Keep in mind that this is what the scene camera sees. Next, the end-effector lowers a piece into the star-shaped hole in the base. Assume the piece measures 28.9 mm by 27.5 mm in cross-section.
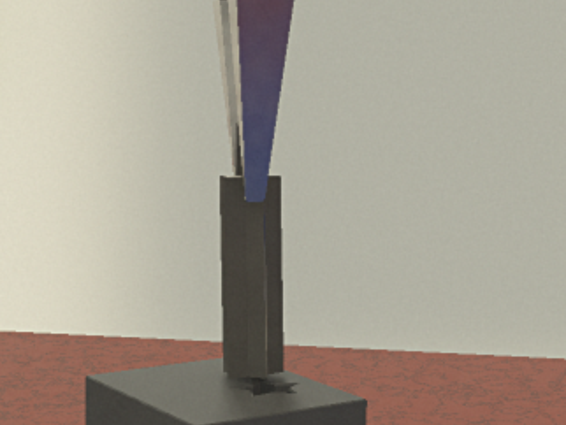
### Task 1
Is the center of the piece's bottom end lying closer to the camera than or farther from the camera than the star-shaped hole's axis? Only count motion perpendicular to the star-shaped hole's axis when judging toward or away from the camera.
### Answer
farther

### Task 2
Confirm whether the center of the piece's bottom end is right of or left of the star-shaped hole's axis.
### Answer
left

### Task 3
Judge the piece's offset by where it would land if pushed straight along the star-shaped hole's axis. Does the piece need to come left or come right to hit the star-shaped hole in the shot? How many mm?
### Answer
Right, 8 mm

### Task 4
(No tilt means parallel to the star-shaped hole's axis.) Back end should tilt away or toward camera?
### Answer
toward

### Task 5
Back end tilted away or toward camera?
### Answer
away

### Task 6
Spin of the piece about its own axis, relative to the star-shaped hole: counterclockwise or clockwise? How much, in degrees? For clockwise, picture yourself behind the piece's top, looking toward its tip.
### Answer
23 degrees clockwise

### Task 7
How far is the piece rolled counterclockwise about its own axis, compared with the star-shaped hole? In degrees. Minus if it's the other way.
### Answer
-23
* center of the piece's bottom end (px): (251, 373)
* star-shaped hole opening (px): (268, 387)
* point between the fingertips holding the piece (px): (249, 197)
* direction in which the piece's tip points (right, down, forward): [0.01, 1.00, 0.05]
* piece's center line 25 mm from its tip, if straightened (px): (252, 320)
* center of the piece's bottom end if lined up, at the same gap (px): (268, 383)
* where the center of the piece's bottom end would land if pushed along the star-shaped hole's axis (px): (251, 377)
